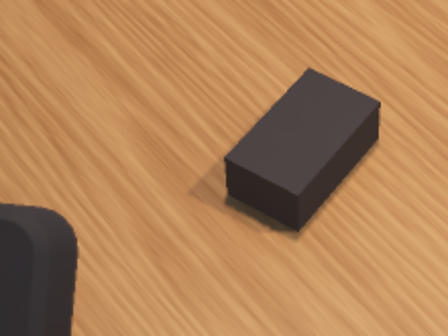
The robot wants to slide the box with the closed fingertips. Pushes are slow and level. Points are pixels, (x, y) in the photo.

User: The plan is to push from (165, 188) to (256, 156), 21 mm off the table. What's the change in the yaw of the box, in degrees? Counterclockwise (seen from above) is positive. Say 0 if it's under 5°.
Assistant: 0
